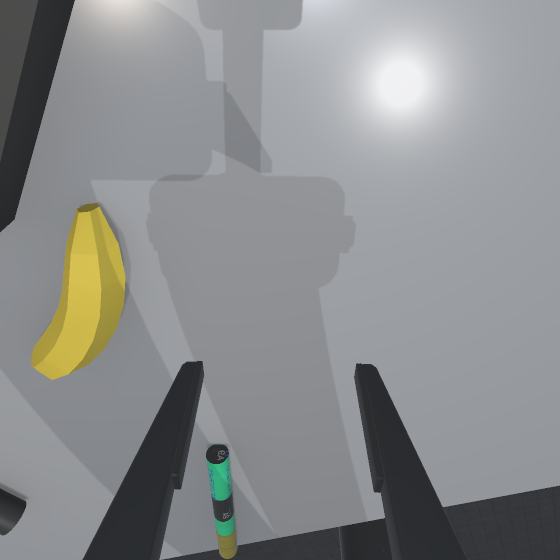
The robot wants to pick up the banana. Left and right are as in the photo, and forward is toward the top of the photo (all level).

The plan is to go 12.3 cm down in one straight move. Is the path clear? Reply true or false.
false
